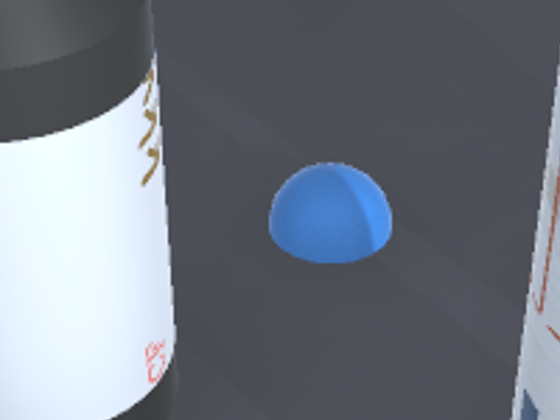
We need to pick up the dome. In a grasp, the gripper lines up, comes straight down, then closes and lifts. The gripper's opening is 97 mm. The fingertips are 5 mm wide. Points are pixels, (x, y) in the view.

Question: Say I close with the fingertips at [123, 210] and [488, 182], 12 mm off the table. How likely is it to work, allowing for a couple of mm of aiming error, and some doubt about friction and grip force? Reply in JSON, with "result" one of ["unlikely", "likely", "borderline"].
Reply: {"result": "unlikely"}
